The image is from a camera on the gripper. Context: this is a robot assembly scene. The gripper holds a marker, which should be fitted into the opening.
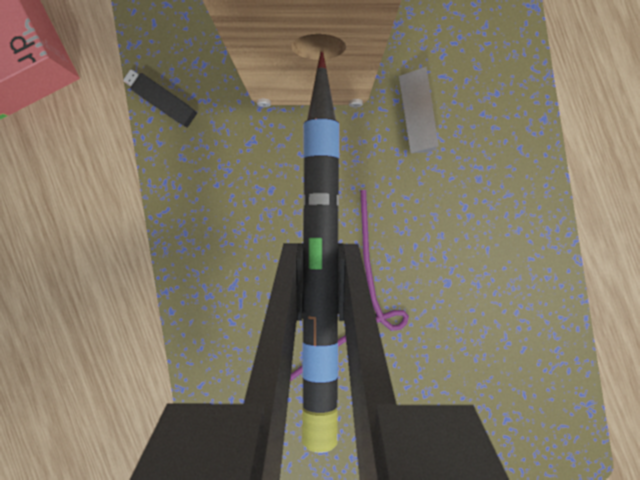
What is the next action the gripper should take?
It's lined up and straight, so guide it straight in.
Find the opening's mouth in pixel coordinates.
[318, 47]
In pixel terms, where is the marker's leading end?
[321, 52]
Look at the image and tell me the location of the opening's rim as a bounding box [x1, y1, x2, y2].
[291, 33, 346, 59]
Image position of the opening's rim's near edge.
[318, 33]
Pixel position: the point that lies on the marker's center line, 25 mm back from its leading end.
[321, 124]
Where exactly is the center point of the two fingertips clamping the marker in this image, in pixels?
[320, 272]
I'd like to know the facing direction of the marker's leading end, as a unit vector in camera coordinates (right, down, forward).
[0.01, -1.00, 0.00]
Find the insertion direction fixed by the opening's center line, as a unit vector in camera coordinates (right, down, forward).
[0.00, -1.00, 0.00]
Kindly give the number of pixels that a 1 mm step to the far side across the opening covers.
1.4
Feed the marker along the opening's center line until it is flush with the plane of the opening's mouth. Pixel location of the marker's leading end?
[321, 49]
